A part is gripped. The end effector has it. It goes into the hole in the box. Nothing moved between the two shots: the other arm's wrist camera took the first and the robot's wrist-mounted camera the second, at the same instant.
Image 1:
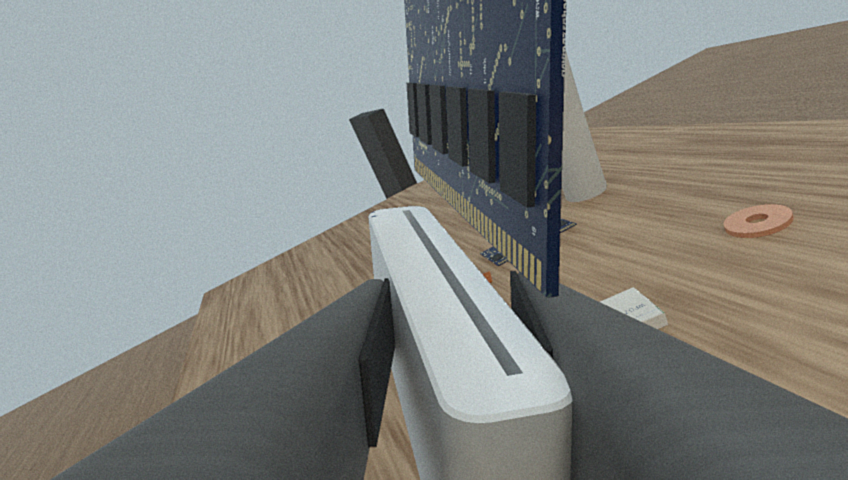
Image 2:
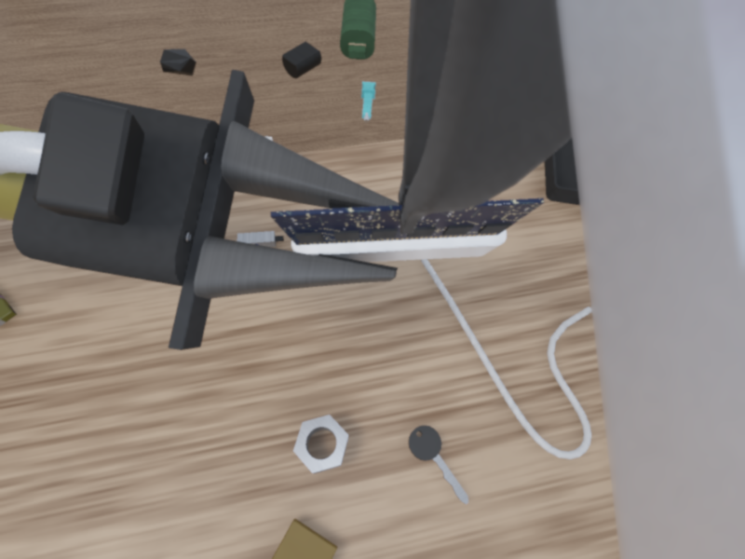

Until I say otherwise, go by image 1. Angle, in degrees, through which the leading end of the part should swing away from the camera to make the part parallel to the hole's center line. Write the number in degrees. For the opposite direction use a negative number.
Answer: 0

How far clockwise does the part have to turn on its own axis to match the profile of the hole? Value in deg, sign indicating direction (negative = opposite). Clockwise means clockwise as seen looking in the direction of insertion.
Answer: 0

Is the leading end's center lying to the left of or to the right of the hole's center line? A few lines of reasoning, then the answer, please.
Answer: Leading end at [458, 209], hole at [440, 261]
Gap along the axis ≈ 11.3 mm
Pushed straight in, it lands at [460, 265]
Its miss has a component of 20.0 px to the right
Scale that way ≈ 5.08 px/mm
Offset = 20.0 / 5.08 = 3.9 mm
Final answer: Right

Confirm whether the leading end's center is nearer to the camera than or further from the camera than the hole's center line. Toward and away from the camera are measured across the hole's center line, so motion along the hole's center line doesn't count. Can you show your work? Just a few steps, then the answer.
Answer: Image 1: leading end at [458, 209], hole at [440, 261]
Image 2: leading end at [397, 238], hole at [402, 236]
Let g be the gap along the axis, d the offset away from image 1's camera, and s the offset to the right in image 1
s ≈ 3.9 mm
In image 1 it looks 9.7 mm out along the axis: 0.94 g + 0.35 d - 0.01 s = 9.7
In image 2 it looks -1.8 mm across the axis (right is positive): 0.98 d + 0.19 s = -1.8
Solving: g = 11.3 mm, d = -2.6 mm
Final answer: Nearer

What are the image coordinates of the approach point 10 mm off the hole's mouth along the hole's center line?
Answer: [437, 213]

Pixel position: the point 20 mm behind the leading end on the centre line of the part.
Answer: [454, 99]

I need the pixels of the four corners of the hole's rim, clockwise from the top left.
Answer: [402, 212], [410, 211], [519, 367], [503, 369]

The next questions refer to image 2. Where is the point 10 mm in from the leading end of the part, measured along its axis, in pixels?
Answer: [398, 233]

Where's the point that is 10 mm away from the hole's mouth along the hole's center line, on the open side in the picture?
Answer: [404, 231]

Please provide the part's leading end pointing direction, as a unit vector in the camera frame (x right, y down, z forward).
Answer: [0.00, 0.12, 0.99]

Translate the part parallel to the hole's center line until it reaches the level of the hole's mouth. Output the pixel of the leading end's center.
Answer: [395, 243]
